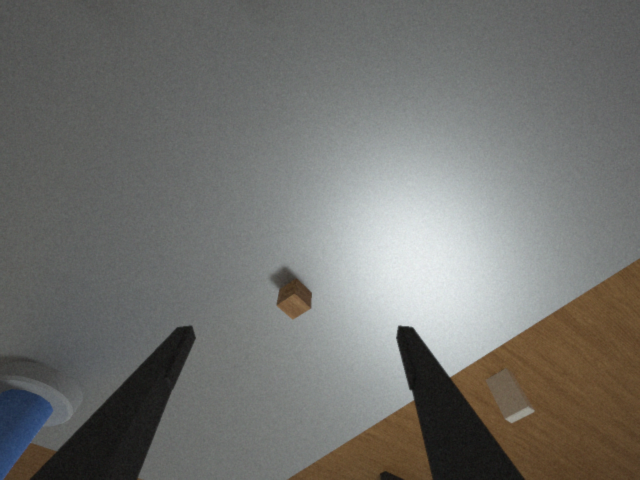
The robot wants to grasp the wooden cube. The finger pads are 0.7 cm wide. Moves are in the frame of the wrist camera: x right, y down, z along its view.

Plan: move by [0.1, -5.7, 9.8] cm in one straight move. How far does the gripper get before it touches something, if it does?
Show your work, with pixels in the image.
Path of the gripper's tip: [295, 331] to [307, 202]
Height above the table: 14.4 cm to 3.0 cm
Nothing is in the way.
Answer: All the way

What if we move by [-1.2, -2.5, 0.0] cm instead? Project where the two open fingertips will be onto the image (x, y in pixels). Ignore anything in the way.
[160, 261] and [362, 260]

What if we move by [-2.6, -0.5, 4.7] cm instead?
[180, 295] and [323, 295]

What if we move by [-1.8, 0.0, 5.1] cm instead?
[199, 302] and [338, 302]
